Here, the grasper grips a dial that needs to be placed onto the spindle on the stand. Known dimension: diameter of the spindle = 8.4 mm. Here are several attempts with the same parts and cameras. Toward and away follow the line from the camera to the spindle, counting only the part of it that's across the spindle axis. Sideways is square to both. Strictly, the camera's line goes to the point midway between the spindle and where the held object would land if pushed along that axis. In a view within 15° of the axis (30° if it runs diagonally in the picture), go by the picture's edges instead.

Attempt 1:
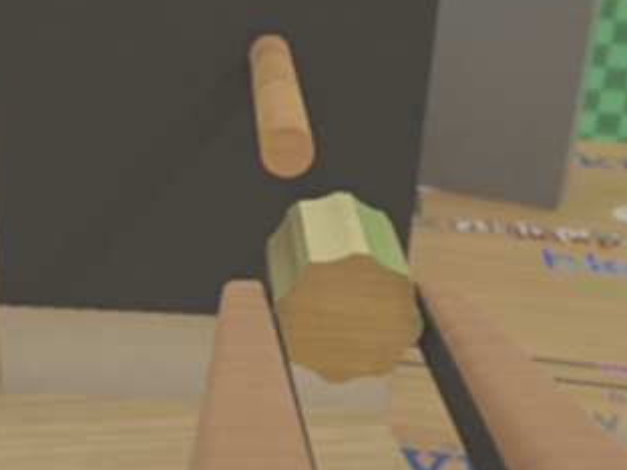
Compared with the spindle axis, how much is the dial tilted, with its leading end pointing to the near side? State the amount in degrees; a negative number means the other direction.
0
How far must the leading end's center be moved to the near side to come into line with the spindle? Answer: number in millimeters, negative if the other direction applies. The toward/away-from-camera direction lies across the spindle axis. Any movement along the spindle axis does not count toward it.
-1.5
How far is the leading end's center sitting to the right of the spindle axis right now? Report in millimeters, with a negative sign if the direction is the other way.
3.0
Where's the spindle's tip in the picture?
(287, 151)

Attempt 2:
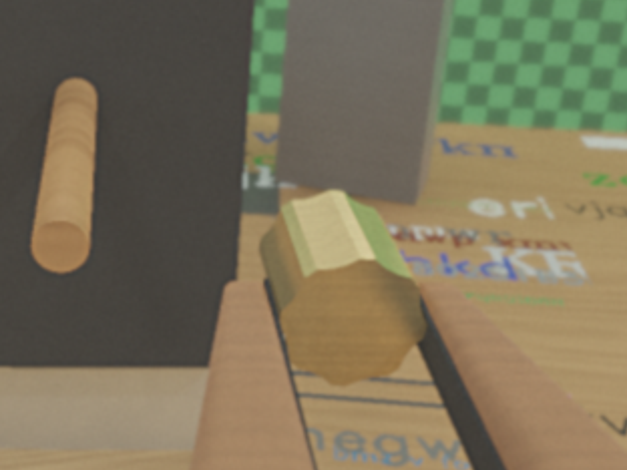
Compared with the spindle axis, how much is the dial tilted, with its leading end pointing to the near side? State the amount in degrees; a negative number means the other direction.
0
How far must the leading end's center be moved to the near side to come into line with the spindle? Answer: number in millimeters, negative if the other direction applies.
-7.0
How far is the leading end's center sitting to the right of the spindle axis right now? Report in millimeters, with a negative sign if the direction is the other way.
34.2
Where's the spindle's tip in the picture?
(60, 246)

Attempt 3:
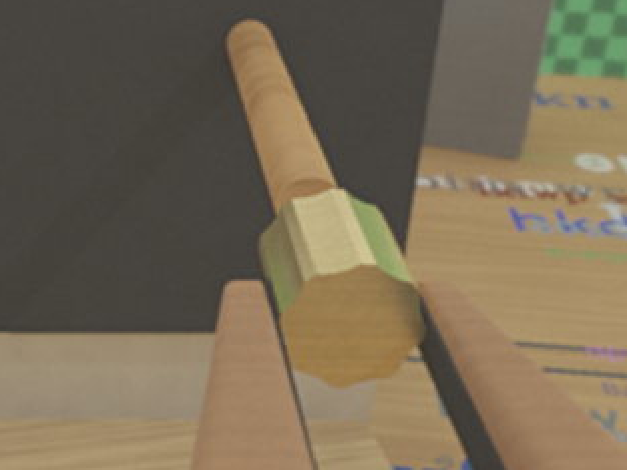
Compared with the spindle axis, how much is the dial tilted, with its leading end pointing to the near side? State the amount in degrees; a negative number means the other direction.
0
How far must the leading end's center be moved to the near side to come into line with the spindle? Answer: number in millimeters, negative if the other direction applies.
0.0
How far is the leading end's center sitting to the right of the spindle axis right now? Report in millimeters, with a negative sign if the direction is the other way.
0.0
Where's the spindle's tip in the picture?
(309, 206)

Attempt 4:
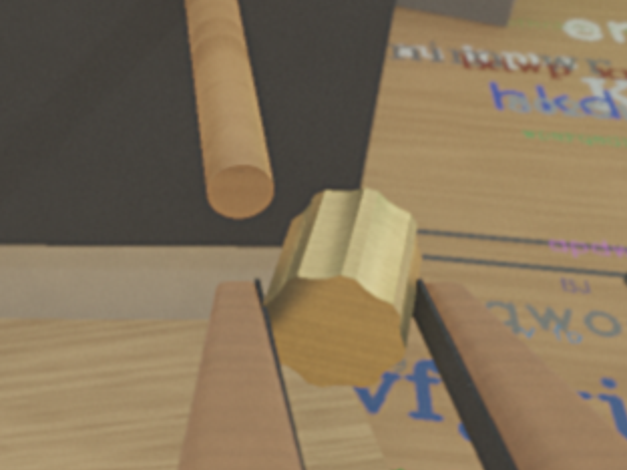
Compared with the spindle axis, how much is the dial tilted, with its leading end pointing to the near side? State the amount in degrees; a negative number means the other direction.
-9
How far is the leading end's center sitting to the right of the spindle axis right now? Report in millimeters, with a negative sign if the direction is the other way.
12.3
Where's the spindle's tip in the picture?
(240, 191)

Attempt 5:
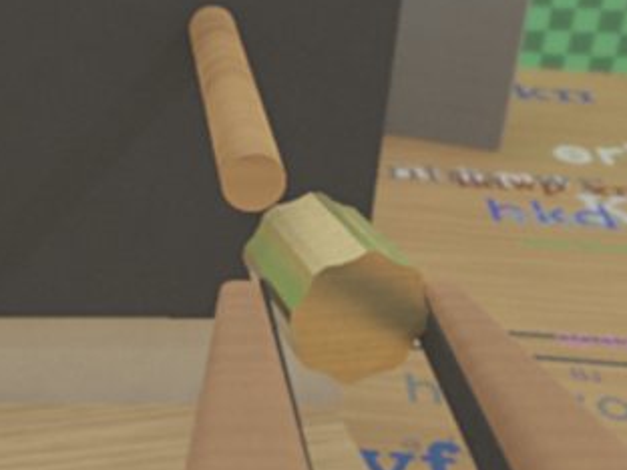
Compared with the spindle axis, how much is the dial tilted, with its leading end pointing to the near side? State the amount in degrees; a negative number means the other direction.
-2
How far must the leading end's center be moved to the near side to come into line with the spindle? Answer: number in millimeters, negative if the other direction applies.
3.8
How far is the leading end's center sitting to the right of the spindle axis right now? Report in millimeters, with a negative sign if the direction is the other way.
3.6
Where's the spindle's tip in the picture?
(253, 182)

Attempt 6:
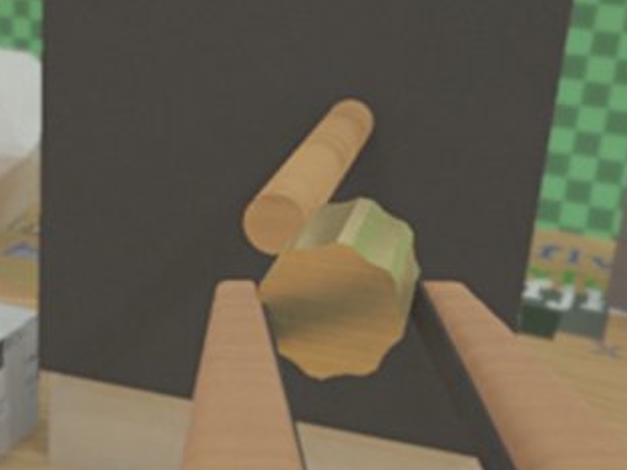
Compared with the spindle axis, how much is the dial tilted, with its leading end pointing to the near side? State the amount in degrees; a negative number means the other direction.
0
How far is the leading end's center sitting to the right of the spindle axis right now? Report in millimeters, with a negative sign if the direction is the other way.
10.6
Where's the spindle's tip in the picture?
(275, 224)
